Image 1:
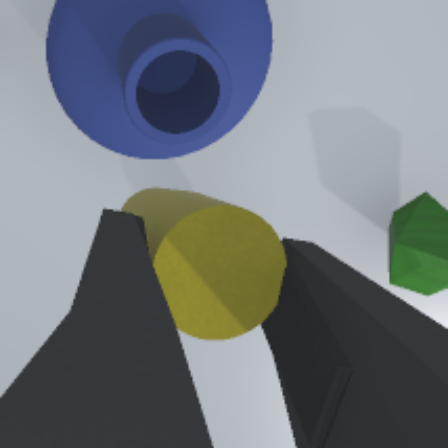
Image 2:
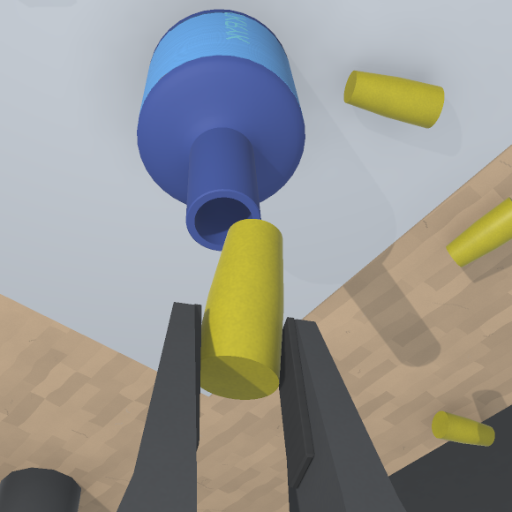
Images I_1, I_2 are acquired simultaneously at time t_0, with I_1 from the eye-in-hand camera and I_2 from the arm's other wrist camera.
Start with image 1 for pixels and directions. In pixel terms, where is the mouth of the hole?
[177, 93]
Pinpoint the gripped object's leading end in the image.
[153, 225]
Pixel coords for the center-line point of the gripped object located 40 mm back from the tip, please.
[217, 272]
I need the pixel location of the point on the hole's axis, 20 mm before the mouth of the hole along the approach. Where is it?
[188, 115]
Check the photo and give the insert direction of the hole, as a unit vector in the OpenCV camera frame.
[0.03, -0.42, 0.91]
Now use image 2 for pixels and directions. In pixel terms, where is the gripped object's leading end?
[254, 237]
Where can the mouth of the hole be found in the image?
[223, 222]
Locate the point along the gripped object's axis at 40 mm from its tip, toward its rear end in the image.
[235, 375]
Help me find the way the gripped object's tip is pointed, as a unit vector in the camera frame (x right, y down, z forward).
[0.12, -0.77, 0.62]
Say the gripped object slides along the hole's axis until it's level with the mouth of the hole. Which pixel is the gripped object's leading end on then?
[249, 172]
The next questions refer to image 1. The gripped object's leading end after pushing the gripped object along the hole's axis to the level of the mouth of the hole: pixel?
[143, 171]
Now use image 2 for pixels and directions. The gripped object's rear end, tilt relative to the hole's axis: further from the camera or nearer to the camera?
further
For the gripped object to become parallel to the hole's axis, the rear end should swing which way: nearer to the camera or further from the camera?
nearer
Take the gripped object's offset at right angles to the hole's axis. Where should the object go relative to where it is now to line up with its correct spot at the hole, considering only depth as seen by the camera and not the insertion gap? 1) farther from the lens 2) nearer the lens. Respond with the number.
1
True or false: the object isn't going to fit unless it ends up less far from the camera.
False
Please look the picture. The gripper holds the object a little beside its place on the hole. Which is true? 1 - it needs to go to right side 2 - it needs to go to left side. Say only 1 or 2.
2
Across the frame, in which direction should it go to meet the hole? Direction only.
left
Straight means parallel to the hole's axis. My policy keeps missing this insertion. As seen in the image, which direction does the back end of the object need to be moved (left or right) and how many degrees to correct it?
Right, 9 degrees
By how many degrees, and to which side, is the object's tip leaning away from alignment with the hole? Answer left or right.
9 degrees, right
